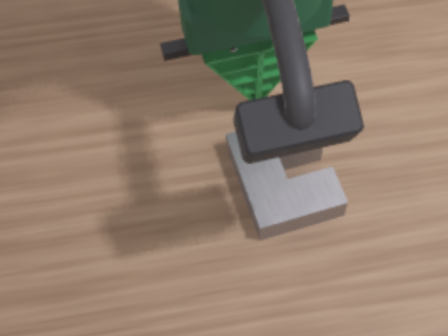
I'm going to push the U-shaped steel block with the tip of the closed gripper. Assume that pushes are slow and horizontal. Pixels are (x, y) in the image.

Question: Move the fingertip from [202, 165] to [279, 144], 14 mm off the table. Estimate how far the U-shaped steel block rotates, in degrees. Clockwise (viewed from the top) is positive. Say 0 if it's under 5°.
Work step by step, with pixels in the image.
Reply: In the image, it goes mostly right.
The center of mass is at [282, 175].
The push's line passes above the center of mass.
Pushing right, above the center of mass, turns it clockwise.
Answer: 33
